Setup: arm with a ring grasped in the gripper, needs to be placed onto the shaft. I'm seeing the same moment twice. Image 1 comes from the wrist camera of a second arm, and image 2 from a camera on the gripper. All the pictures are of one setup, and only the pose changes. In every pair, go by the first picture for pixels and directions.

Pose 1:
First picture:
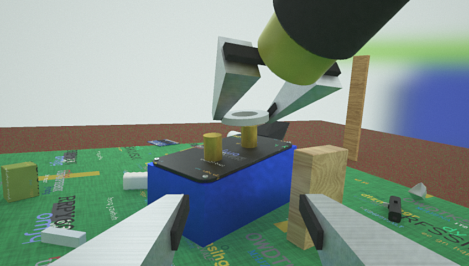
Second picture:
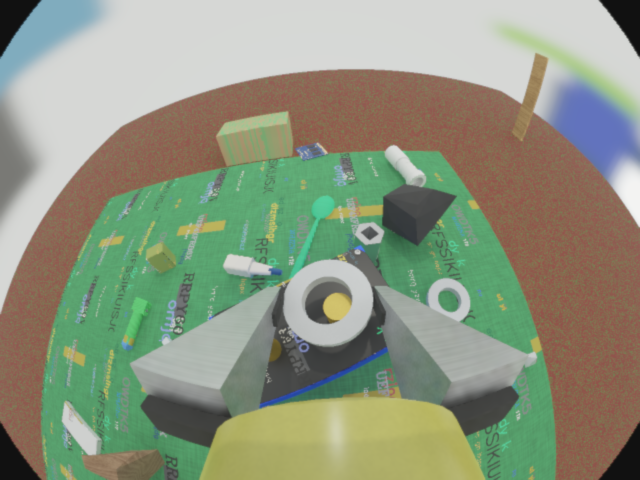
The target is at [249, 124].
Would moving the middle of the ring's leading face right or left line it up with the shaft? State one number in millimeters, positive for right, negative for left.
4
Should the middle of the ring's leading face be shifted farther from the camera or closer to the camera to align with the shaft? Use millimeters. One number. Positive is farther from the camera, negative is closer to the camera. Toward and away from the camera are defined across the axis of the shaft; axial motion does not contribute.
2
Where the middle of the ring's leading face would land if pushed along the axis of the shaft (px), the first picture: [245, 125]
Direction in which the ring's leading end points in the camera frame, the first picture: [0.05, 0.97, 0.26]
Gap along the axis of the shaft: 5 mm

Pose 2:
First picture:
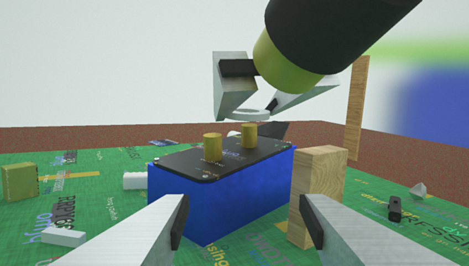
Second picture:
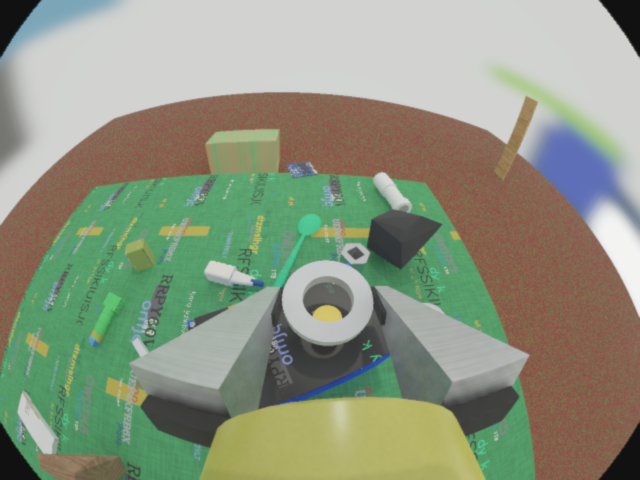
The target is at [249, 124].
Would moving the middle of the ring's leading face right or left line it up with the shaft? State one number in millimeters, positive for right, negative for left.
3
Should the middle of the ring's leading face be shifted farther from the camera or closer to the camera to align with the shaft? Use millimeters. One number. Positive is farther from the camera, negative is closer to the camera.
-6
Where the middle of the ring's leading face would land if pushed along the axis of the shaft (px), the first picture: [246, 123]
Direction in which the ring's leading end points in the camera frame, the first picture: [-0.04, 0.97, 0.22]
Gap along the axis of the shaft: 7 mm

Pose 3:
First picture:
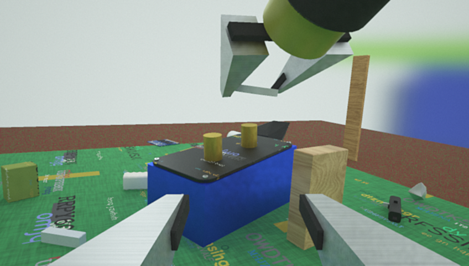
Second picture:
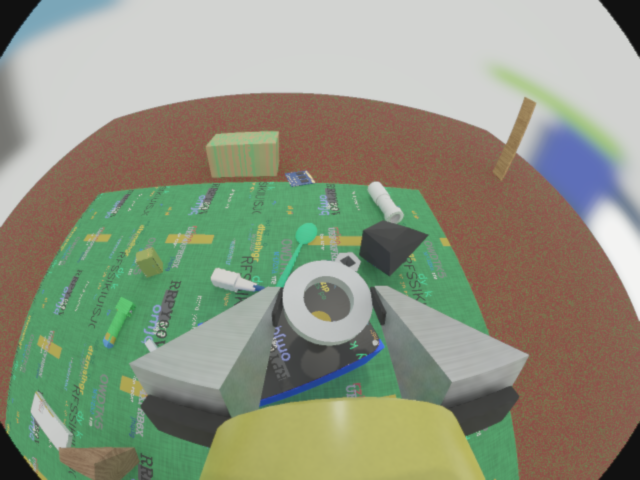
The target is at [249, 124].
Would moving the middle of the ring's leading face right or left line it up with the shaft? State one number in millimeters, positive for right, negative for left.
-4
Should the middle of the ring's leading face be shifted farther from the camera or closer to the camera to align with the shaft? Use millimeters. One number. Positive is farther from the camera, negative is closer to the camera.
-2
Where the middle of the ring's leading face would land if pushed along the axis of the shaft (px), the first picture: [253, 124]
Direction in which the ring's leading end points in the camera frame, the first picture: [-0.13, 0.98, 0.16]
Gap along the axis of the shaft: 32 mm

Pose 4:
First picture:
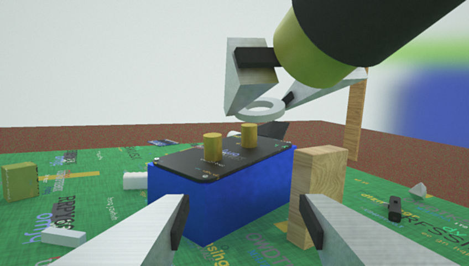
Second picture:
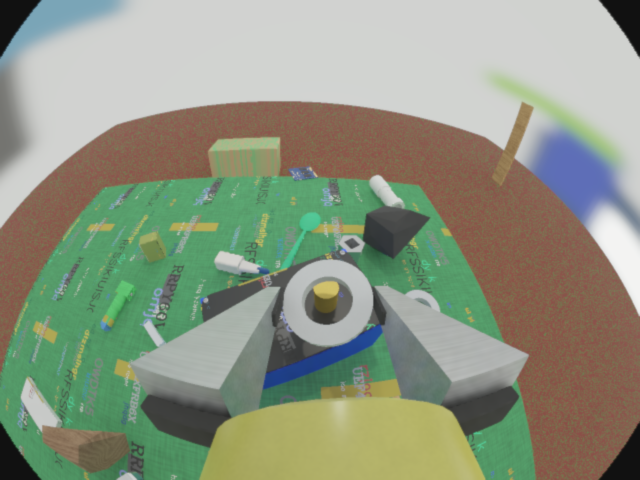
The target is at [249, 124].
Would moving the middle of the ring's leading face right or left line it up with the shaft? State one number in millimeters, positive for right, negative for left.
-10
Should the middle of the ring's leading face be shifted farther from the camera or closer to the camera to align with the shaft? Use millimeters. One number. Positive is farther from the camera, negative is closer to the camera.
17
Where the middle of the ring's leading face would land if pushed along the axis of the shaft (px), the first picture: [259, 128]
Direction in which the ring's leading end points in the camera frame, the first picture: [0.09, 0.89, 0.44]
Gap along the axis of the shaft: 16 mm

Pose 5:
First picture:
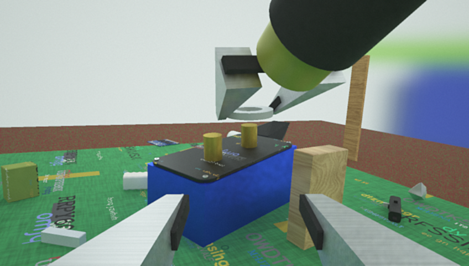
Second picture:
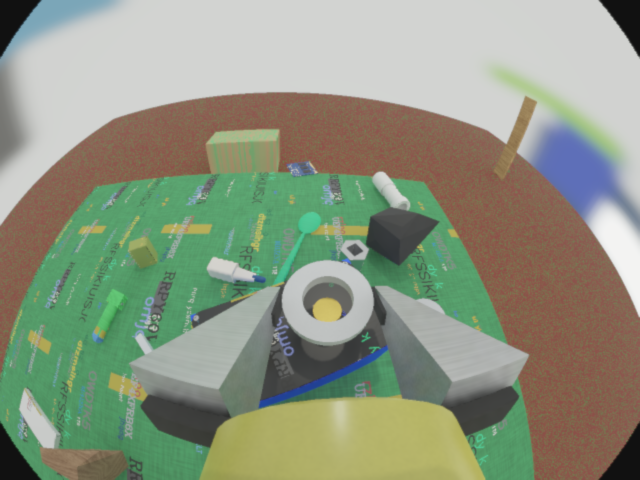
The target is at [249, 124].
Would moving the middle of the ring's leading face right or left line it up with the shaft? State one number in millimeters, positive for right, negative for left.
0
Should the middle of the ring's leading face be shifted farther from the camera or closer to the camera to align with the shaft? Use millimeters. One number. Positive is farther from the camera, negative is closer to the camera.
0
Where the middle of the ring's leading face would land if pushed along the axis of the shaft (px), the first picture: [249, 124]
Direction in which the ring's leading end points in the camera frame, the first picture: [0.01, 0.97, 0.24]
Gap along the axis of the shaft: 9 mm

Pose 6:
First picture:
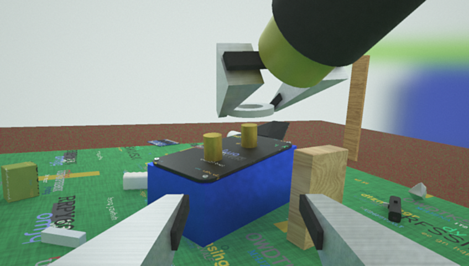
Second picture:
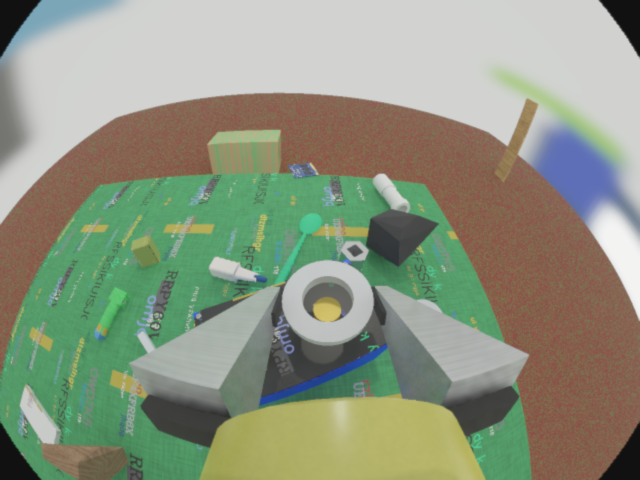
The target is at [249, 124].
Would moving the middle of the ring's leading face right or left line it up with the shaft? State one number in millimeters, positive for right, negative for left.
-1
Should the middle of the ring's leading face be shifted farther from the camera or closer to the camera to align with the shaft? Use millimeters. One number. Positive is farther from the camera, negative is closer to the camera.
2
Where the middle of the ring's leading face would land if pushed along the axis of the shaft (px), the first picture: [250, 125]
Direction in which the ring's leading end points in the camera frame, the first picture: [0.02, 0.97, 0.26]
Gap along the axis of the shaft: 12 mm
